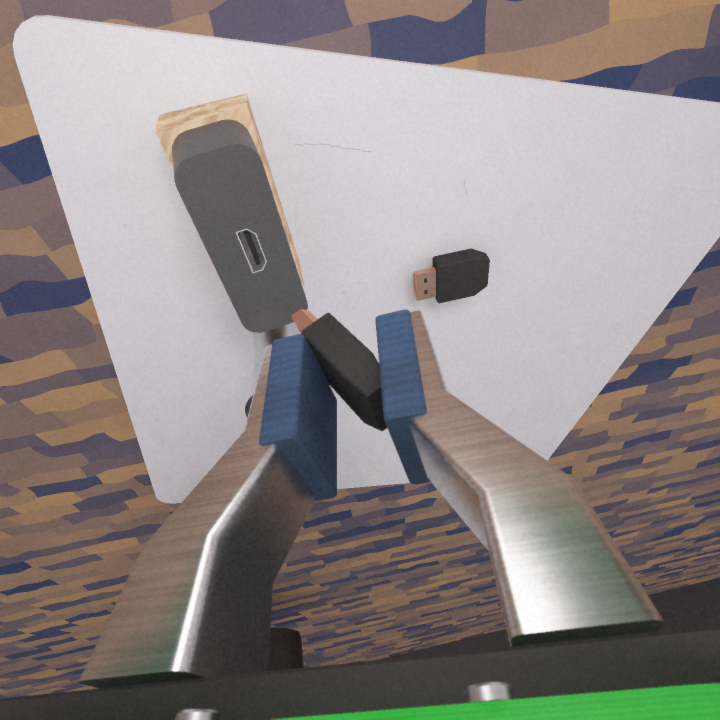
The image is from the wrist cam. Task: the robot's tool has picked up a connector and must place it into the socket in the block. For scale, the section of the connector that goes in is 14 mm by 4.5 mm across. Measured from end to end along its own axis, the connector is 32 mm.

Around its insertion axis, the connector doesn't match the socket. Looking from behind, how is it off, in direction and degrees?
Counter-clockwise by 6°
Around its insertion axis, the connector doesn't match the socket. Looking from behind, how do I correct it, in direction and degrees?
Clockwise by 6°
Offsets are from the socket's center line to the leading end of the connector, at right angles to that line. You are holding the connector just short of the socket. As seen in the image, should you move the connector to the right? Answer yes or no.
No
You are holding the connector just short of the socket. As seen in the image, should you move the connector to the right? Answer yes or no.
No
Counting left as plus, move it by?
7.4 mm
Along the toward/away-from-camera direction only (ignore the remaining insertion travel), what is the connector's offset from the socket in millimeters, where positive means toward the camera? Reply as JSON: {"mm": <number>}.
{"mm": -1.3}
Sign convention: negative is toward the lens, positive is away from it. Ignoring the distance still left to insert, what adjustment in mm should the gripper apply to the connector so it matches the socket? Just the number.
-1.3
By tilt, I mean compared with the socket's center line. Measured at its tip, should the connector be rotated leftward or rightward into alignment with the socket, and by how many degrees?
Rightward, 17°
